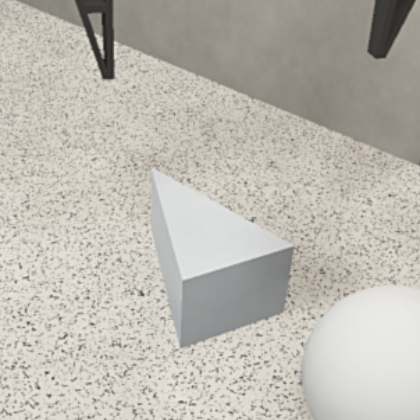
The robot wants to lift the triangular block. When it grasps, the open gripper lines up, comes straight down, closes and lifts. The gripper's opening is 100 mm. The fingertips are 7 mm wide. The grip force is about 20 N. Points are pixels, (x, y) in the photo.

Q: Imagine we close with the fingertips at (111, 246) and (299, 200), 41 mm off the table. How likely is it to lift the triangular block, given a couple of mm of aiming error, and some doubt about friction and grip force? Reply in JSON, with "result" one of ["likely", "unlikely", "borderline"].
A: {"result": "borderline"}
